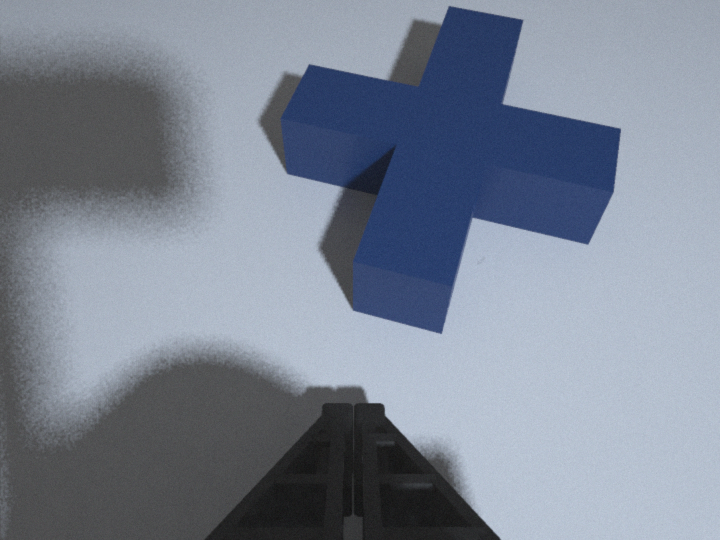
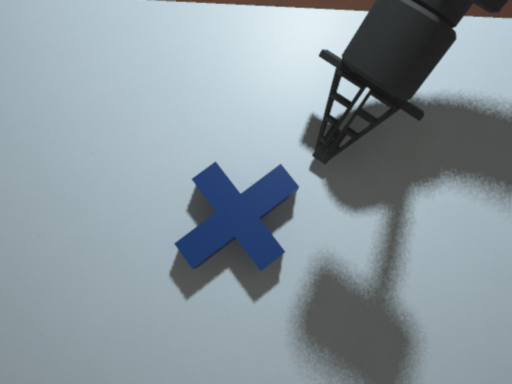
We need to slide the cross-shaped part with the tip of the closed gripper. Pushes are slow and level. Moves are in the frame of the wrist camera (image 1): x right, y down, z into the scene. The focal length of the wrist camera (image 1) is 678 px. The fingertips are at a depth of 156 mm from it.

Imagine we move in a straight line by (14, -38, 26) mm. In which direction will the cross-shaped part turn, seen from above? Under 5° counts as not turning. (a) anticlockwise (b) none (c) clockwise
b
